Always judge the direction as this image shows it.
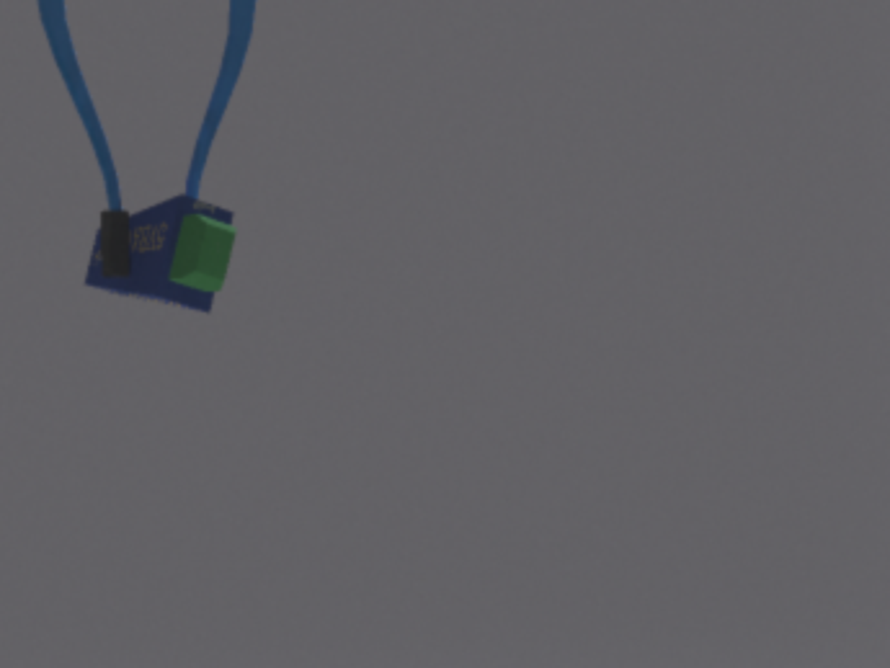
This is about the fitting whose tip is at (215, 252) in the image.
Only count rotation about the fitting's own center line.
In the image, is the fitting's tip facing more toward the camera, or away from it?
Toward
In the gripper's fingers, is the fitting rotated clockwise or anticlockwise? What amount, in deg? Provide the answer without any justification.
16.1° clockwise
